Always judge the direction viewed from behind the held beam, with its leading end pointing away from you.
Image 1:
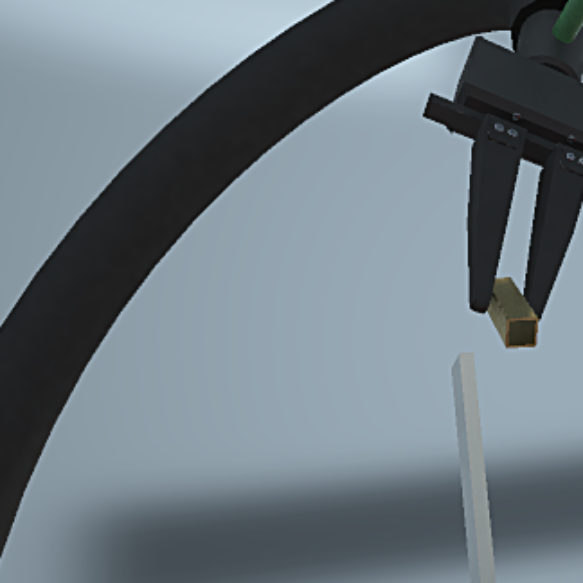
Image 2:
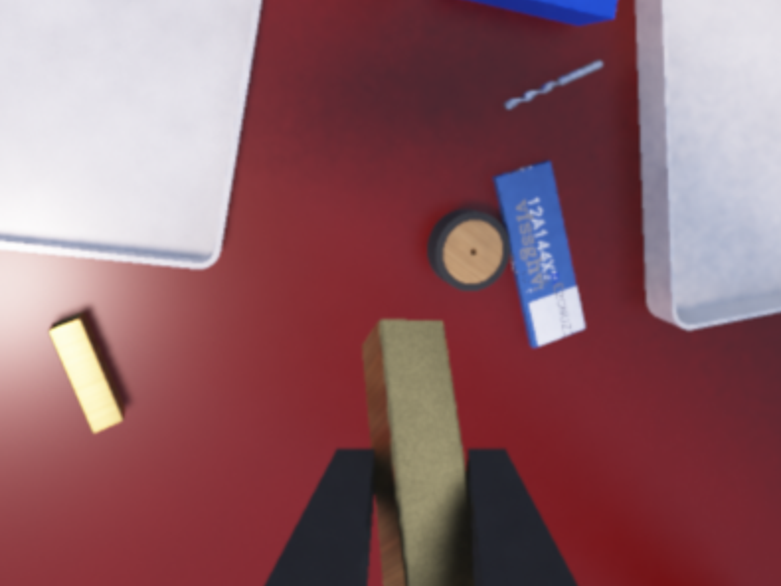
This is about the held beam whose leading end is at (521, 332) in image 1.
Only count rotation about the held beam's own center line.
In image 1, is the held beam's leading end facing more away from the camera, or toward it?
toward
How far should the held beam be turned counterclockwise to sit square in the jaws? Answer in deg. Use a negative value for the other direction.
18.3
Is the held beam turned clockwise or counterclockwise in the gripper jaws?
clockwise
